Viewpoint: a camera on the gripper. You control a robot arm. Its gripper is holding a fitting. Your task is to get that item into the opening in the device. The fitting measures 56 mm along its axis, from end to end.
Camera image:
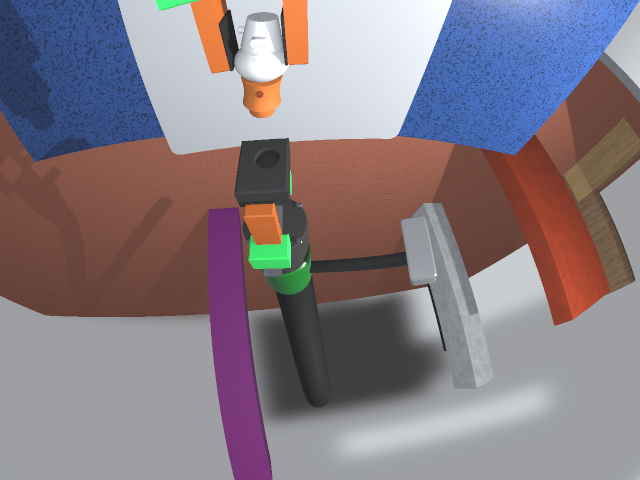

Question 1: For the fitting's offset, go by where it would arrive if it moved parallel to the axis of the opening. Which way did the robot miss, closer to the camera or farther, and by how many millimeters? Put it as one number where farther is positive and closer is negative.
+11.7 mm
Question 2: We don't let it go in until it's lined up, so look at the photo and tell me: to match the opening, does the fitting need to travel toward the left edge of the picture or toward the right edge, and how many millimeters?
Toward the left edge, 3.0 mm
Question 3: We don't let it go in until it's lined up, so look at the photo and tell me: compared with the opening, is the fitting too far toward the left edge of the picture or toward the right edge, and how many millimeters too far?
Toward the right edge, 3.0 mm
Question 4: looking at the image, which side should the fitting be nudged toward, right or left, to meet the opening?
left
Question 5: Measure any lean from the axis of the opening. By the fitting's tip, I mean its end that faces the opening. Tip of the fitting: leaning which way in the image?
Left
